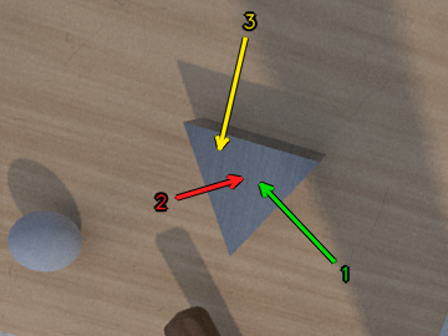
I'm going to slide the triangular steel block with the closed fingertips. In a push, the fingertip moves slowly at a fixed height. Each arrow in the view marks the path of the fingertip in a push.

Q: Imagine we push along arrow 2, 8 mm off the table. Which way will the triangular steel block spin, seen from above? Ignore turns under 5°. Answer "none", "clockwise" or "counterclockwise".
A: none
